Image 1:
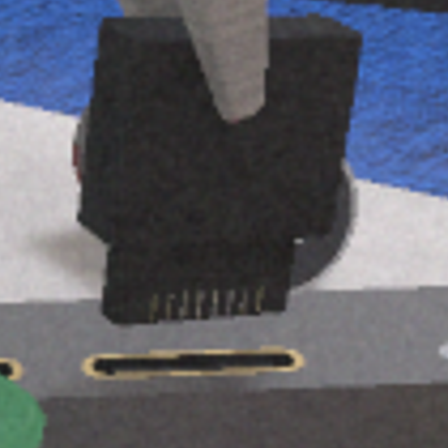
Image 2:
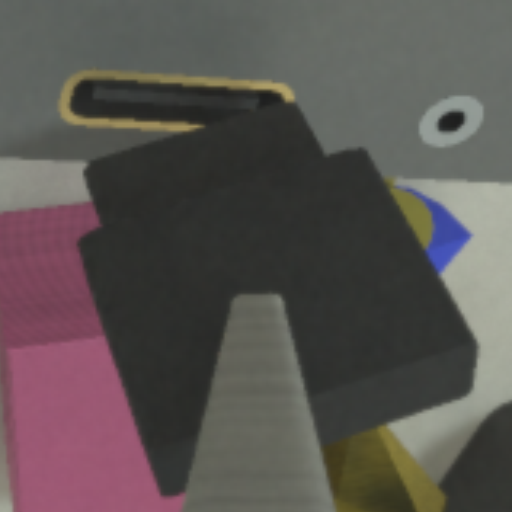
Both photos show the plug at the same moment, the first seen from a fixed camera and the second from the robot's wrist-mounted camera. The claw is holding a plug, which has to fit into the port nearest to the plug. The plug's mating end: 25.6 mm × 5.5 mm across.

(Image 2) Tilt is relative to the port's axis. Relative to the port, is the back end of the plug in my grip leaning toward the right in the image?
Yes

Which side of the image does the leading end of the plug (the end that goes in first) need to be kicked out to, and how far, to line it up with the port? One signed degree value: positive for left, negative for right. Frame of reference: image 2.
-5°

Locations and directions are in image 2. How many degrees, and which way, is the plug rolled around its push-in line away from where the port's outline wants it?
22° counterclockwise.

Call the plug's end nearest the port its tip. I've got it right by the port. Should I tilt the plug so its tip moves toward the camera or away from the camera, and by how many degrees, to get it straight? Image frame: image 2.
Tip away from the camera, 5°

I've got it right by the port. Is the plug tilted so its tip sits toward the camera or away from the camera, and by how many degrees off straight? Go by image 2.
Tip toward the camera, 5°
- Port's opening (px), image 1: (193, 363)
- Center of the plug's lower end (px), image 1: (194, 312)
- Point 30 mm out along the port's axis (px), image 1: (194, 136)
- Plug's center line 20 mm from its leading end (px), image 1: (214, 162)
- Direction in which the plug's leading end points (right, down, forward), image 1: [-0.10, 0.90, 0.42]
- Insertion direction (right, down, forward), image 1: [0.02, 0.92, 0.39]
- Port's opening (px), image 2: (178, 103)
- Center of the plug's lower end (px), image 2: (191, 144)
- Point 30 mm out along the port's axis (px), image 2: (242, 296)
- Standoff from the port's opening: 7 mm
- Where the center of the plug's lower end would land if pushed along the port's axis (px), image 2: (178, 104)
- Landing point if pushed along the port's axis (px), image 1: (193, 363)
